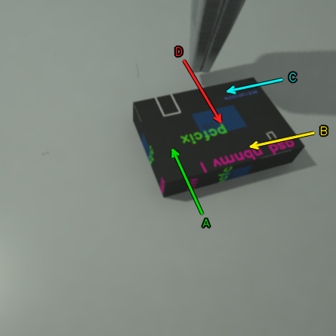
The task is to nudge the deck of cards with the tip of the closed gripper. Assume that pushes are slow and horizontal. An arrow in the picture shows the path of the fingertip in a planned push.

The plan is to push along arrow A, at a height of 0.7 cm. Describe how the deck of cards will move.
It slides, and turns clockwise by about 30° (seen from above).

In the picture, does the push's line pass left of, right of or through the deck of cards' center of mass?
Left of it

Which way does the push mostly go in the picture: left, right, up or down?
up
